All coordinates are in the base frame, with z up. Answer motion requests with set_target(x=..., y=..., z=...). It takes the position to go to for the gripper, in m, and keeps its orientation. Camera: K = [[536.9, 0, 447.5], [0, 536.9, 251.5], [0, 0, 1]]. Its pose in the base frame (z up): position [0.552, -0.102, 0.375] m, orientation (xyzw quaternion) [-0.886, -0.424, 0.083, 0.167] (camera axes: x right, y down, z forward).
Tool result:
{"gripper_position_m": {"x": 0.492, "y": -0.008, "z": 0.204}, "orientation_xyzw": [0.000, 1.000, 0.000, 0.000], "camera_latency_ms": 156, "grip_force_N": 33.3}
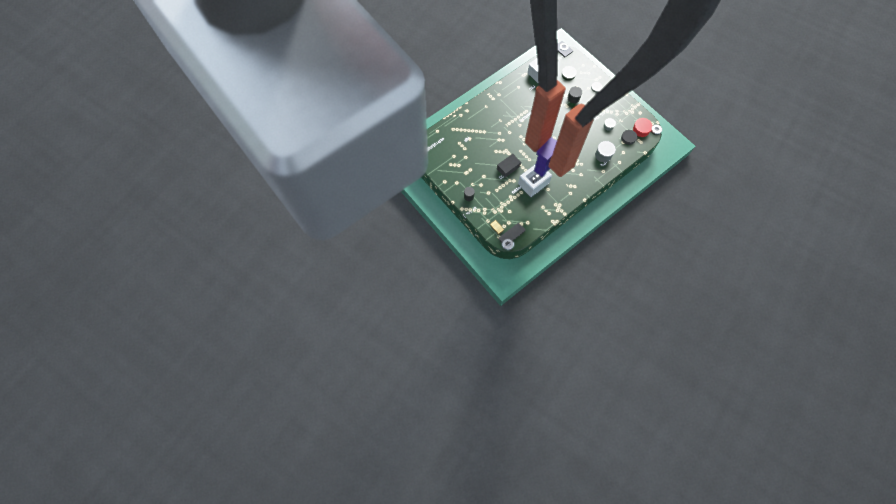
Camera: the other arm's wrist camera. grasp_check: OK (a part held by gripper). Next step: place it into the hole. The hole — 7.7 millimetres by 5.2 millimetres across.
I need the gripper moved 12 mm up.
set_target(x=0.492, y=-0.008, z=0.216)
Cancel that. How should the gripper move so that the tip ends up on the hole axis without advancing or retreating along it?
set_target(x=0.489, y=-0.007, z=0.204)
